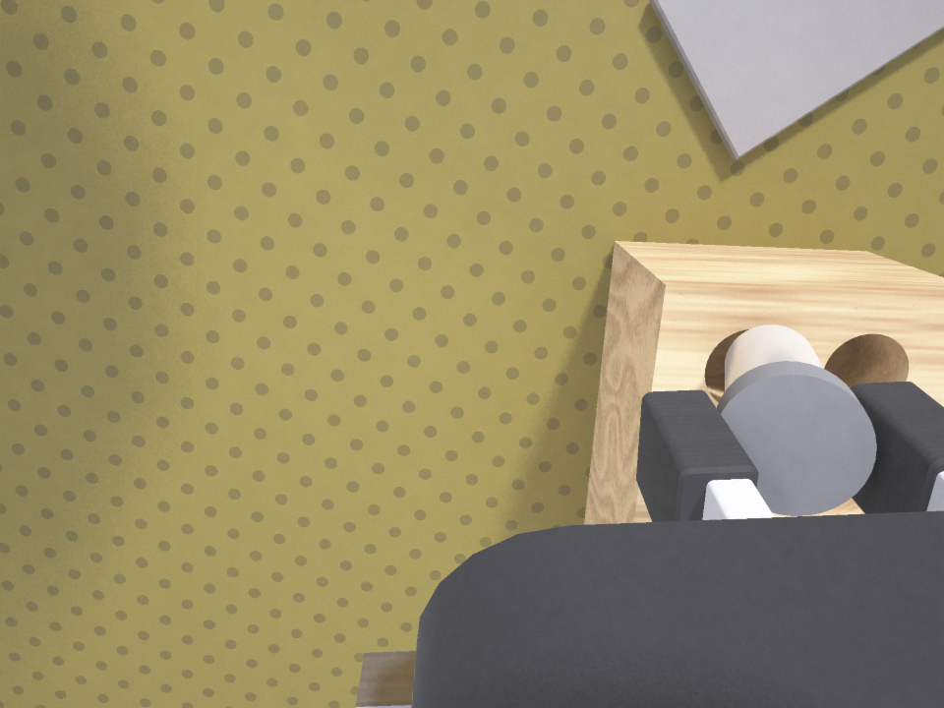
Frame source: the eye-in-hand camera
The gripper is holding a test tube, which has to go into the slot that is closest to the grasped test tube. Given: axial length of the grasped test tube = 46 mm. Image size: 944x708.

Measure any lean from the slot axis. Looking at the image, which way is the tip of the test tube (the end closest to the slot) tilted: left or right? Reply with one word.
right
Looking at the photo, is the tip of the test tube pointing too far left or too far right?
It's pointing too far right.
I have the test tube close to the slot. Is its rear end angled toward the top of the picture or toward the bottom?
Top
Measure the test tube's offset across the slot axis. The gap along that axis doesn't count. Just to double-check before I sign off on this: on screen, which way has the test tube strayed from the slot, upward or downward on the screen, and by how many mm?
Upward, 2.8 mm
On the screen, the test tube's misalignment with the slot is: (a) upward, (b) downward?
(a) upward
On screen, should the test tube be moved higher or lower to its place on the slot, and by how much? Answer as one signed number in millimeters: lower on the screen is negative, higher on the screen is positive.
-2.8 mm
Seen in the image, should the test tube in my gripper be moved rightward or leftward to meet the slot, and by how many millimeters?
Leftward, 2.0 mm
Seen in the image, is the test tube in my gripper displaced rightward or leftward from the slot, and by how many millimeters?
Rightward, 2.0 mm
